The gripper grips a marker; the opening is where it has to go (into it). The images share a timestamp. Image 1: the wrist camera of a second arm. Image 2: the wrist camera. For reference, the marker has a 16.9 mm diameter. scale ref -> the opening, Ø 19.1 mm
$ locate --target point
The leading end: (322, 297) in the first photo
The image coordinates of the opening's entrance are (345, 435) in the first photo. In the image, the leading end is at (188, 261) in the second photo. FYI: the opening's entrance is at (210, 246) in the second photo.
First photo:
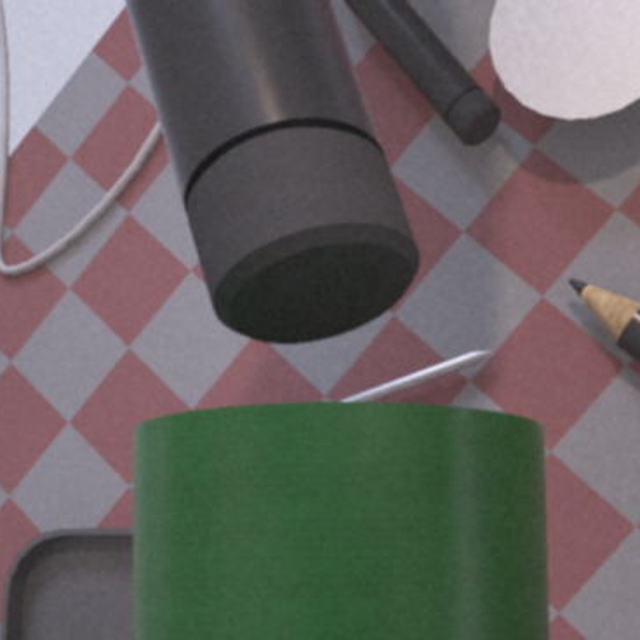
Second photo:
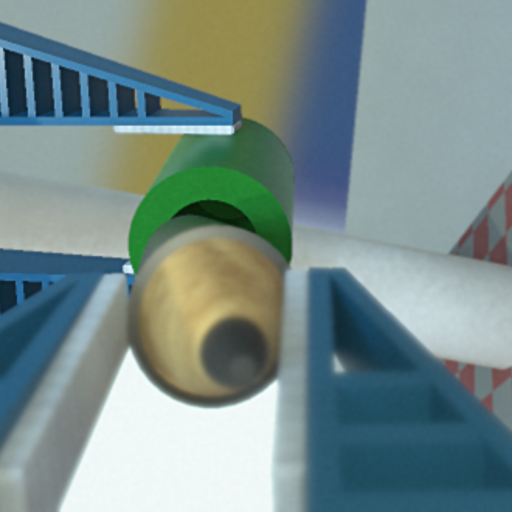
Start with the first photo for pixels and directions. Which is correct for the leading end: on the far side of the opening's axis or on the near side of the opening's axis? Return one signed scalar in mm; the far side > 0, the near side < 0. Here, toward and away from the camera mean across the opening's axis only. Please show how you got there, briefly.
The first photo: leading end at (322, 297), opening at (345, 435)
The second photo: leading end at (188, 261), opening at (210, 246)
Let g be the gap along the axis, d the offset away from the first photo's camera, and s the offset to the right in the first photo
s ≈ -1.6 mm
In the first photo it looks 10.9 mm out along the axis: 0.99 g - 0.13 d = 10.9
In the second photo it looks -3.0 mm across the axis (right is positive): 0.89 d + 0.46 s = -3.0
Solving: g = 10.7 mm, d = -2.5 mm
So: -2.5
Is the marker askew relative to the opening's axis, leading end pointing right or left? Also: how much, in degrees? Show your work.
Leading end at (322, 297)
20 mm back along its center line: (256, 91)
If it were straight, that would be at (319, 53)
The difference has a component of 65.9 px left
At about 12.37 px/mm, that's 65.9 / 12.37 = 5.3 mm
Its back end leans asin(5.3 / 20) = 15° that way, so its leading end points right
So: 15° right
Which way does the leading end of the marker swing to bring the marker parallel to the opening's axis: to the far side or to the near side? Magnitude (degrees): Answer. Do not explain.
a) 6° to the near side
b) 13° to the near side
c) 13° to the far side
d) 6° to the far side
c
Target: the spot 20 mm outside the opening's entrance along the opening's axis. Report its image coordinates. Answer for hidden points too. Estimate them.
(342, 195)
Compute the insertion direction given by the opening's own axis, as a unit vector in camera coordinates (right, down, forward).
[0.02, 1.00, -0.06]
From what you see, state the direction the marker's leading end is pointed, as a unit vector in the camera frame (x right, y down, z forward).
[0.32, 0.92, -0.23]
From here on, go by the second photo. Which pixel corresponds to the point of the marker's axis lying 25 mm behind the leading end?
(194, 272)
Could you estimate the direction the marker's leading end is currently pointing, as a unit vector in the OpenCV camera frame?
[-0.16, 0.16, 0.97]
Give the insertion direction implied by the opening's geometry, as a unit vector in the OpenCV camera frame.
[0.00, -0.15, 0.99]
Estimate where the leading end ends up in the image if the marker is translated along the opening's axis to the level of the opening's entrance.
(196, 240)
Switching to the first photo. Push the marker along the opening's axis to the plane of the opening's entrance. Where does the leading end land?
(324, 431)
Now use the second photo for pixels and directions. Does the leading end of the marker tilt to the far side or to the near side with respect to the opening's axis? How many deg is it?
20° to the far side
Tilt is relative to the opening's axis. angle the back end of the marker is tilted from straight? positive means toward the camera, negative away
+20°
